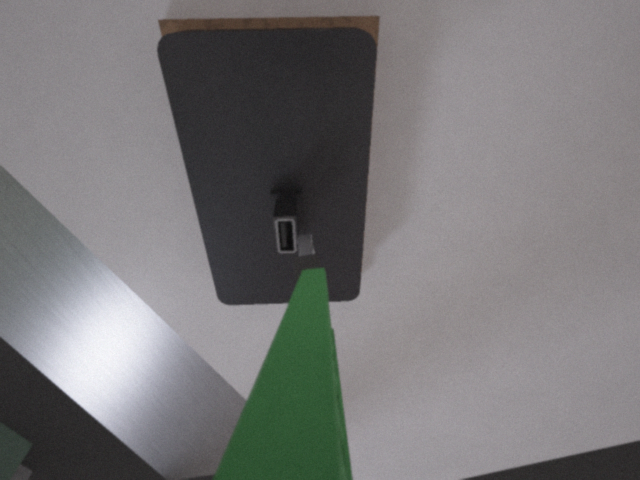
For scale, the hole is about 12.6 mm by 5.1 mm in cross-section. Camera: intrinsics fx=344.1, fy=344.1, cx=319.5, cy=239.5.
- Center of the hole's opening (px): (286, 236)
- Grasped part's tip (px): (306, 248)
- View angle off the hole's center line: 34°
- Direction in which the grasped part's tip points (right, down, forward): [-0.10, -0.63, 0.77]
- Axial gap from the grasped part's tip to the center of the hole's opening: 7.8 mm
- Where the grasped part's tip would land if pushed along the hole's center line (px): (306, 235)
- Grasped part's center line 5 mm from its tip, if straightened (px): (306, 258)
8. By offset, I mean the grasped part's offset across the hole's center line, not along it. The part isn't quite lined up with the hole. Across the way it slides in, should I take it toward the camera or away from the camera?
away
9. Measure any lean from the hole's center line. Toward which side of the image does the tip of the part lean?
Left
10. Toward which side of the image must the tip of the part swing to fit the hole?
Right
